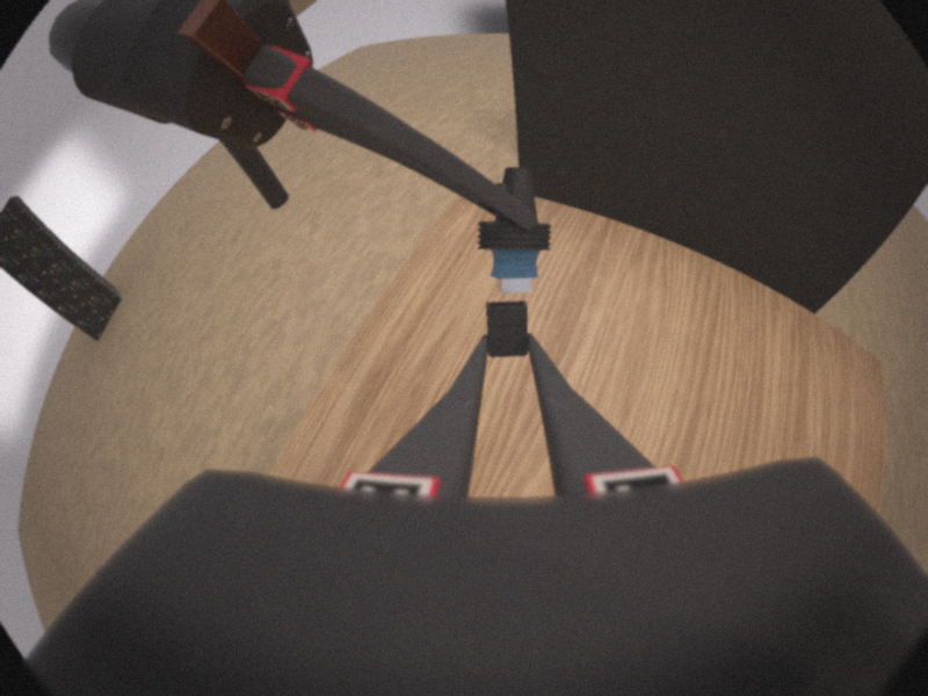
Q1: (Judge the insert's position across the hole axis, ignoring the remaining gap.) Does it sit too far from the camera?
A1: Yes.

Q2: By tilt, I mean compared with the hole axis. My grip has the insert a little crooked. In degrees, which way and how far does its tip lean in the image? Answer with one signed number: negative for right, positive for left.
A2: 4.4°

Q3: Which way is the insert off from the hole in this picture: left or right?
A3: right

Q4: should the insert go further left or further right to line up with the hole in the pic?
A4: further left

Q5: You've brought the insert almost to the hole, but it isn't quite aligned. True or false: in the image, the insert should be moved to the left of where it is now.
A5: True

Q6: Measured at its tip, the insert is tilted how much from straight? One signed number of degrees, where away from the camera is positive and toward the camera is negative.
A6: -4.0°

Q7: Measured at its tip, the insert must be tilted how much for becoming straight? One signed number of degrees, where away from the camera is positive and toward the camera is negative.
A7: +4.0°

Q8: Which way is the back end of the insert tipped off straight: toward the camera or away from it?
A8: The back end is tipped away from the camera.
